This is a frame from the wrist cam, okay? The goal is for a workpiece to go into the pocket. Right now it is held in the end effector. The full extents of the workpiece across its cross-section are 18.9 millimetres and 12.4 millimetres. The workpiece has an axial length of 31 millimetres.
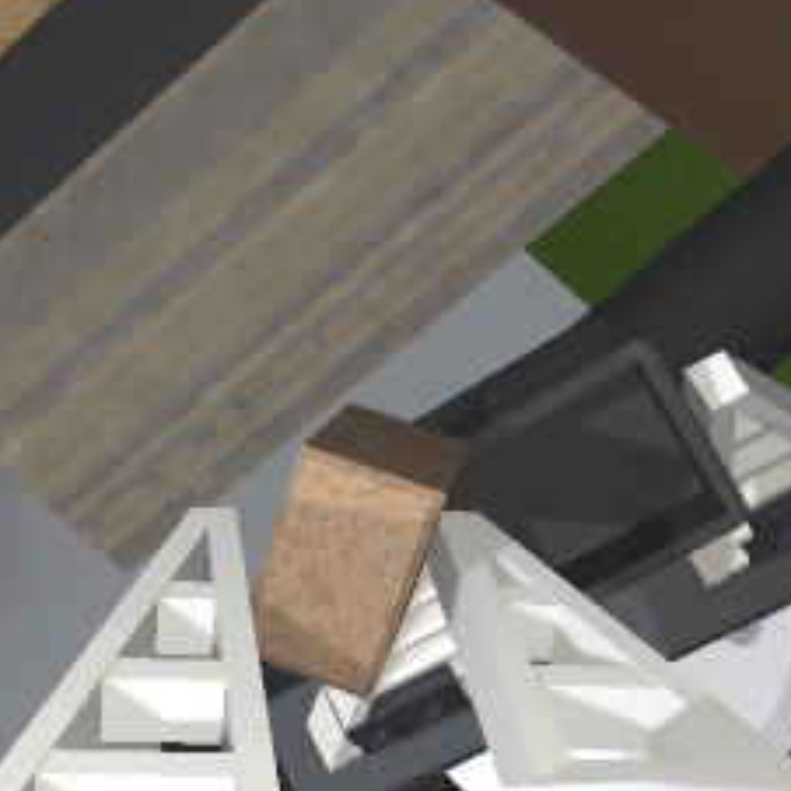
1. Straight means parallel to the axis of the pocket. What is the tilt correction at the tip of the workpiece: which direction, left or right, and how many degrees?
Left, 6°

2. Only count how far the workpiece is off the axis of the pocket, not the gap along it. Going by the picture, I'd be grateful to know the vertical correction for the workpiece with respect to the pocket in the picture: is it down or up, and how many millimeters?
Up, 0.8 mm

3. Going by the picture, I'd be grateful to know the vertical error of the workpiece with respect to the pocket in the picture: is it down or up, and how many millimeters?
Down, 0.8 mm

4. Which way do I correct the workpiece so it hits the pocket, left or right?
right

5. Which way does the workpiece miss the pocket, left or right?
left

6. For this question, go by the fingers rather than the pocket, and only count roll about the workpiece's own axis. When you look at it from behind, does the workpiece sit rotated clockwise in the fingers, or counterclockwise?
clockwise

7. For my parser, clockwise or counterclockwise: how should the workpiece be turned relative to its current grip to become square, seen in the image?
counterclockwise

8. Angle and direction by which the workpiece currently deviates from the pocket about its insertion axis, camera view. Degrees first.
40° counterclockwise
